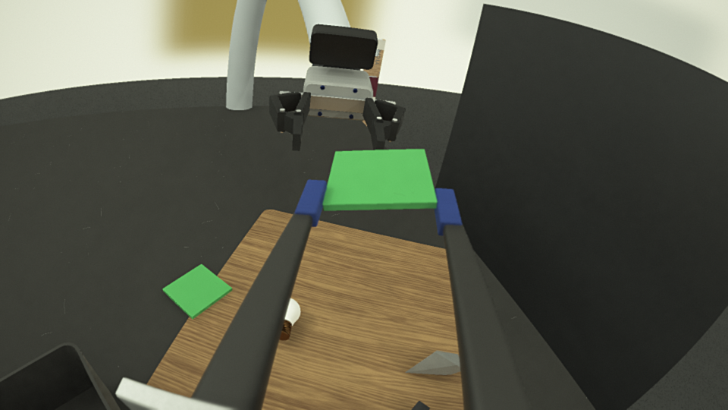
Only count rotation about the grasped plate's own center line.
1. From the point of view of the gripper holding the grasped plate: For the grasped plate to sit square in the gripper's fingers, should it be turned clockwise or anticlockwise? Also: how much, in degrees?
Clockwise, 5.0 degrees
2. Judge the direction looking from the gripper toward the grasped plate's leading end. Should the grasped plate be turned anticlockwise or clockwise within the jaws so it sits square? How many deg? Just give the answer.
Clockwise, 5.0 degrees
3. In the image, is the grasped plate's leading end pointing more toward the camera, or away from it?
Away
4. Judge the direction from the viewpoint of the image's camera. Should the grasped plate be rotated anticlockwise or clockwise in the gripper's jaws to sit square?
Clockwise
